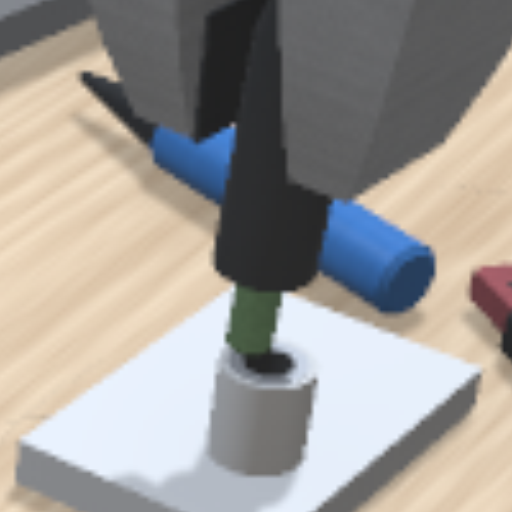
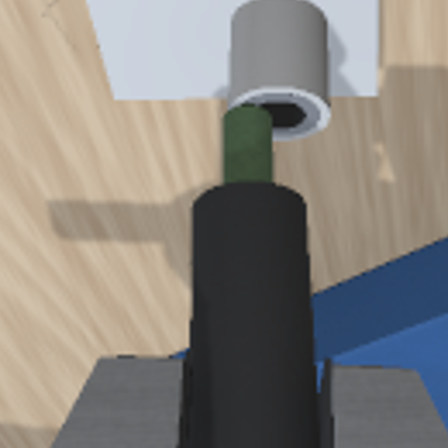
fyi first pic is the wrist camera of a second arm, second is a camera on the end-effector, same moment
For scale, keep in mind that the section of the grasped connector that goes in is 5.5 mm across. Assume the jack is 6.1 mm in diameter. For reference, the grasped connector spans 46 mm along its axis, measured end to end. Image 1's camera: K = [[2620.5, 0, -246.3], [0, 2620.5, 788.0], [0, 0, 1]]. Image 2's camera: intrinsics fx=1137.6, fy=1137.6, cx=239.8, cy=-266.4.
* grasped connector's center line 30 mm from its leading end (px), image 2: [253, 409]
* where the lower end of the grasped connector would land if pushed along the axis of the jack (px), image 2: [246, 110]
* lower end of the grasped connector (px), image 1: [247, 347]
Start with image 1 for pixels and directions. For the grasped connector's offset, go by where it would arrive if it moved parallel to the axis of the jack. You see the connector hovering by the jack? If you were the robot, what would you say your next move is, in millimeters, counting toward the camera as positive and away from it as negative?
+2.5 mm
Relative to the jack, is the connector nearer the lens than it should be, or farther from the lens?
Farther
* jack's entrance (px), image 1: [268, 362]
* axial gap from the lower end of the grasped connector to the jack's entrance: 0.2 mm
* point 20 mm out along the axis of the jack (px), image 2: [278, 299]
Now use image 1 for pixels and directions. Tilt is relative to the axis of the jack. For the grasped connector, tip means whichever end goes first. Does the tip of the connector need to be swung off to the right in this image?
Yes.
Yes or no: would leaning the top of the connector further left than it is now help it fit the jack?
yes
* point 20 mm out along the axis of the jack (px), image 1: [293, 206]
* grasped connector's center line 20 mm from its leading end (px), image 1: [278, 194]
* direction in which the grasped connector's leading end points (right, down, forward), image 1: [-0.04, 0.74, 0.67]
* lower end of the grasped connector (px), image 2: [246, 112]
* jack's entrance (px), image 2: [278, 114]
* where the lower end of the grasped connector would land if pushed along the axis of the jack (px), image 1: [247, 348]
